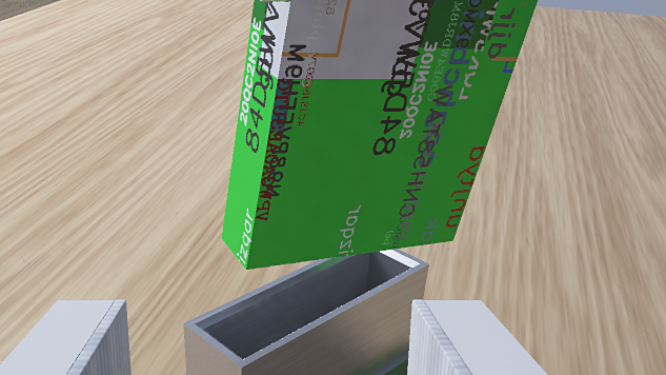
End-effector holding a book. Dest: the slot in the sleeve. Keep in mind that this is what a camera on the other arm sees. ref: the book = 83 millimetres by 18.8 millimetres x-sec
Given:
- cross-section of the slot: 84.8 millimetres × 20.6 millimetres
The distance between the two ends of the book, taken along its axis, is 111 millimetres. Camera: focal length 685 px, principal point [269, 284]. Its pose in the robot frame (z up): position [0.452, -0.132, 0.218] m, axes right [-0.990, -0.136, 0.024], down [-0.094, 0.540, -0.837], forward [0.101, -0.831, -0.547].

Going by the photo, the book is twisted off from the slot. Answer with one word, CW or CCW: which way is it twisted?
CW
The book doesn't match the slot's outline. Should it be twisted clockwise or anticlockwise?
anticlockwise
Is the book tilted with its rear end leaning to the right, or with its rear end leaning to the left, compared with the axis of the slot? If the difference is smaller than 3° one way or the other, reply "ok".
right
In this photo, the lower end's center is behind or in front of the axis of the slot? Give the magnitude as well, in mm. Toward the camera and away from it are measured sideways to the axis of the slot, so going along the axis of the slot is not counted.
behind, 1.1 mm
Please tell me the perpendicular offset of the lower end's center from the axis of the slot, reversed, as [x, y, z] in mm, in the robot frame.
[8.1, 1.2, 0.0]
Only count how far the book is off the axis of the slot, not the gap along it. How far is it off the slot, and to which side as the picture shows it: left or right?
8.1 mm to the right
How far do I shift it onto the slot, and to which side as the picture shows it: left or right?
8.1 mm to the left
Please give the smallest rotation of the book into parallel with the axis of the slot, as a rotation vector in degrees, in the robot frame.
[-1, 8, 0]
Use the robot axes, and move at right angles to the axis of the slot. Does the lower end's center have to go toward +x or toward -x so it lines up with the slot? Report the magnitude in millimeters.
+x, 8.1 mm
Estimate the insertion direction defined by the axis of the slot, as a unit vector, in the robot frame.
[0.00, 0.00, -1.00]
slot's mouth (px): [315, 291]
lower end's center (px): [343, 240]
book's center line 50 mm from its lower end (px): [378, 97]
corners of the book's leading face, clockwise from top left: [222, 240], [421, 217], [451, 241], [245, 270]
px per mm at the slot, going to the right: 2.8
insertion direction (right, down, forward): [-0.02, 0.84, 0.55]
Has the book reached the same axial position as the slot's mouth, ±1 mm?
no
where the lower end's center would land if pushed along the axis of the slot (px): [338, 291]
